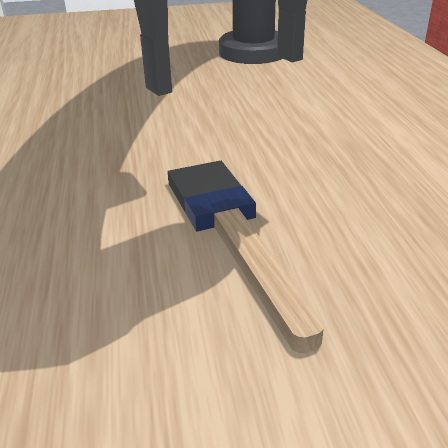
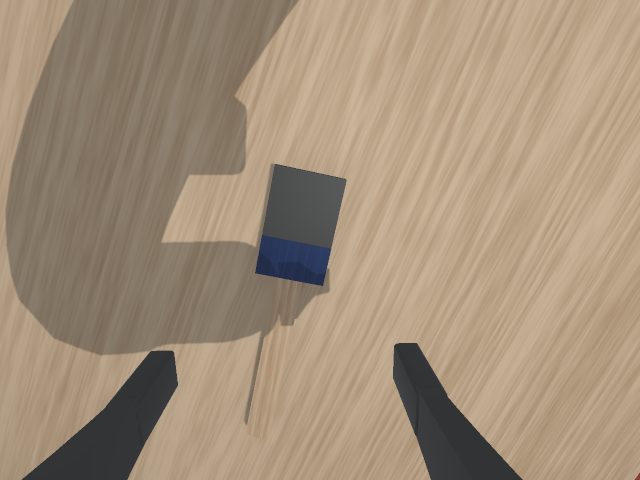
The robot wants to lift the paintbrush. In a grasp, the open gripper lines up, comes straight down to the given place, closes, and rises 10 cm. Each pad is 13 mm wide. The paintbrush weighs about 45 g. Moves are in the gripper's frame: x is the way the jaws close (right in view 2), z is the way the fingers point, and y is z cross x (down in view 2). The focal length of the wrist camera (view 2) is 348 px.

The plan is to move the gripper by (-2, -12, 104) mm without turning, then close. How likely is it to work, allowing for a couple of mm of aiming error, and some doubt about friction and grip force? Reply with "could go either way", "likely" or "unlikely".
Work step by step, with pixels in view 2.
Open fingertips: (229, 260) and (354, 258)
Their height above the table: 5 mm
Way in: clear.
The fingers overlap it by 8 mm from their tips.
Width at the pads: 48 mm
Once gripped, the pads press on it about 10° from head-on.
Weight: about 45 g
Center of mass: (287, 285), 18 mm horizontally from the middle of where it's gripped
The pads can hold that.
Answer: likely

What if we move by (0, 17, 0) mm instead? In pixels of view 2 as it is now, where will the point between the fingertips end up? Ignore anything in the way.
(287, 402)

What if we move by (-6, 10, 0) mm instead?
(271, 387)

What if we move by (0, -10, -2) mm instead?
(284, 344)

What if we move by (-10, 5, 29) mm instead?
(268, 338)

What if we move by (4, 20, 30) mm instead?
(299, 364)

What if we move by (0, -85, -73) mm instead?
(227, 101)

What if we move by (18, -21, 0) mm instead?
(331, 314)

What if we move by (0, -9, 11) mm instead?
(286, 328)
